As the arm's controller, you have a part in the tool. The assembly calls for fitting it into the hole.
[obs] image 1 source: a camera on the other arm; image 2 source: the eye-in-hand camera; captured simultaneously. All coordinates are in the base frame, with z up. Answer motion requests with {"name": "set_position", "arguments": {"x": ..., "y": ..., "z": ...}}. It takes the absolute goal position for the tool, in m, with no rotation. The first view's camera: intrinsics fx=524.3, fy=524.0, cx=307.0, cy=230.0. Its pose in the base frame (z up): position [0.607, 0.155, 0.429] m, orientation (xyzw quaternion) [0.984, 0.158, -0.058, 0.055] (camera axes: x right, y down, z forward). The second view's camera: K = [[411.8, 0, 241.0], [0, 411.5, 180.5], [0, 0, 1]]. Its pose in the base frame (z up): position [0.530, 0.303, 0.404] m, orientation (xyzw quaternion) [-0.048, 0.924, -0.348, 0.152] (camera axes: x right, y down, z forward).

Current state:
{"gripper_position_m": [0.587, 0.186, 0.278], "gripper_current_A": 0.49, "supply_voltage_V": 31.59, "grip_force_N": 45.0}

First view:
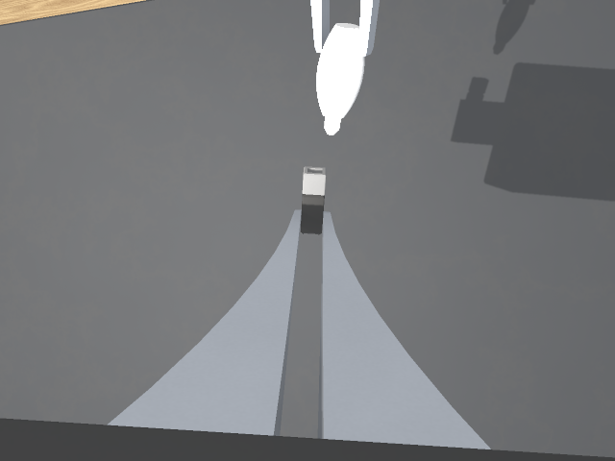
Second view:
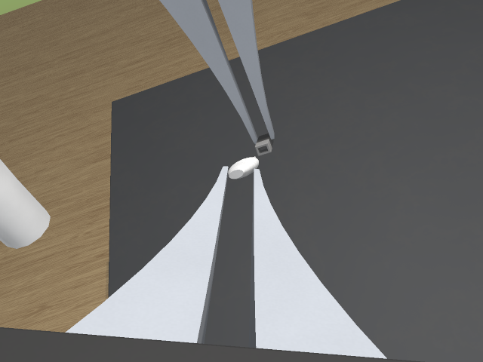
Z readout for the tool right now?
0.278
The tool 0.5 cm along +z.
{"name": "set_position", "arguments": {"x": 0.587, "y": 0.186, "z": 0.283}}
